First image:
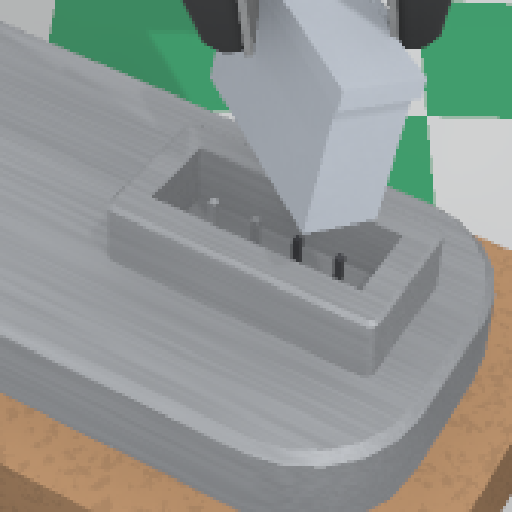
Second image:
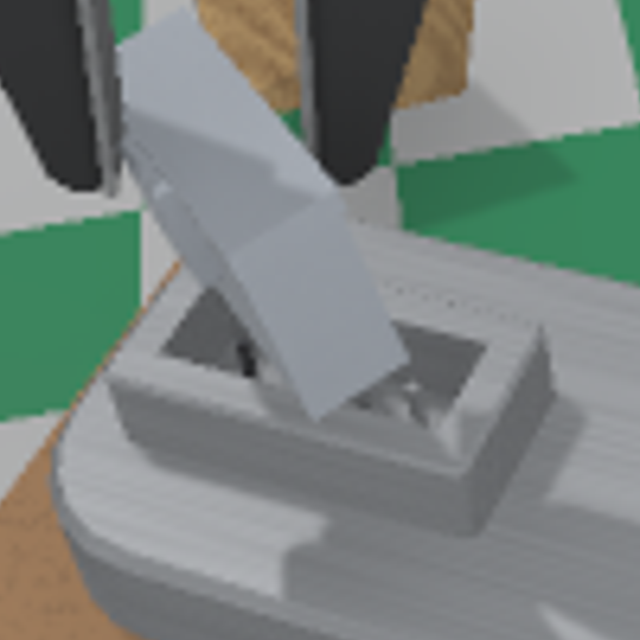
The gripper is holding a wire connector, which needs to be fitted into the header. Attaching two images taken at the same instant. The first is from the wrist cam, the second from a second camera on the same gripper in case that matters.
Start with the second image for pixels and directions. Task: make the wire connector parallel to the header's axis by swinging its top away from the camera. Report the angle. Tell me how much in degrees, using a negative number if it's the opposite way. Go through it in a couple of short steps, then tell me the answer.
Leading end at (292, 300)
10 mm back along its center line: (237, 192)
If it were straight, that would be at (260, 183)
The difference has a component of 0.7 px toward the camera
At about 11.17 px/mm, that's 0.7 / 11.17 = 0.1 mm
Its top leans asin(0.1 / 10) = 1° that way, so its leading end points away from the camera
So: 1
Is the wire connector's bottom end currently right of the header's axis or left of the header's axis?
left
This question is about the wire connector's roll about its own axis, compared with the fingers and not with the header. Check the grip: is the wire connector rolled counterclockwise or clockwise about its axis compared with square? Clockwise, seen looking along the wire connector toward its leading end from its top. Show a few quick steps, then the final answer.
Across its leading end, its midline runs from (246, 329) to (337, 271)
Square in the fingers, that would run from (240, 311) to (343, 289)
So it's rolled about 28° counterclockwise
So: counterclockwise
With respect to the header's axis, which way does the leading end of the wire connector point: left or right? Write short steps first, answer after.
Leading end at (292, 300)
10 mm back along its center line: (237, 192)
If it were straight, that would be at (260, 183)
The difference has a component of 23.9 px left
At about 16.95 px/mm, that's 23.9 / 16.95 = 1.4 mm
Its top leans asin(1.4 / 10) = 8° that way, so its leading end points right
So: right
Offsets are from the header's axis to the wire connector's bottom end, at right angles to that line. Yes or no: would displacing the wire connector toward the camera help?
No
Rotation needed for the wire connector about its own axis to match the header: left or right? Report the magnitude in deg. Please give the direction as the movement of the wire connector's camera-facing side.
right, 35 deg
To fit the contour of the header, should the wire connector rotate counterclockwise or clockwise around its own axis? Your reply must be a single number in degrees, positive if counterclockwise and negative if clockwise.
35
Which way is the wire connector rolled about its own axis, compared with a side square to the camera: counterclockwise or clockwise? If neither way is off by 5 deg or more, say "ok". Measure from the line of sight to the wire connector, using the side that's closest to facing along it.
counterclockwise
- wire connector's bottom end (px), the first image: (290, 149)
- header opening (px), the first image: (277, 216)
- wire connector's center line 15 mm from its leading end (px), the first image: (325, 8)
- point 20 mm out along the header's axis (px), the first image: (288, 35)
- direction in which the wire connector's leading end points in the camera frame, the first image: [-0.26, 0.80, 0.54]
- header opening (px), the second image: (321, 348)
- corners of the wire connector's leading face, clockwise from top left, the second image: (182, 242), (270, 188), (411, 363), (315, 424)
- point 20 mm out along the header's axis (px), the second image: (260, 118)
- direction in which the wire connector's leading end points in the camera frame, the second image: [0.27, 0.70, 0.66]
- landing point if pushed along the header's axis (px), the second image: (310, 369)
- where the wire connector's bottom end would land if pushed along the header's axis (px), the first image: (286, 203)
